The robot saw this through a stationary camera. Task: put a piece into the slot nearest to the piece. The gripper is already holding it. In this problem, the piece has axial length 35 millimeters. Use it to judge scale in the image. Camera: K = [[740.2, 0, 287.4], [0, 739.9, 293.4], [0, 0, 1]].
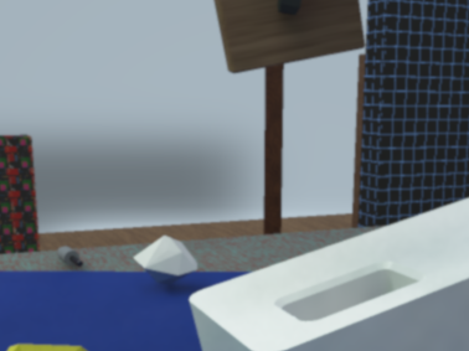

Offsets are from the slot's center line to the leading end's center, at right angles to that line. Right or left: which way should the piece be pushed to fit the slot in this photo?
It should be pushed to the right.
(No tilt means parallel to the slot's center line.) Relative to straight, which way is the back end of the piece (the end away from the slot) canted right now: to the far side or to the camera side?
Far side
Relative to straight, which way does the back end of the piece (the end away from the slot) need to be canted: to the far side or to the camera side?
Camera side
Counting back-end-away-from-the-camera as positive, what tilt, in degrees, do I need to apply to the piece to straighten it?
-1.6 degrees
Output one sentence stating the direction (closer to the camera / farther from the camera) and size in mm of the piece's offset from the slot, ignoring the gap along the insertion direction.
The piece is 2.2 mm closer to the camera.
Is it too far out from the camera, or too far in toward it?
Too far in toward the camera, 2.2 mm.
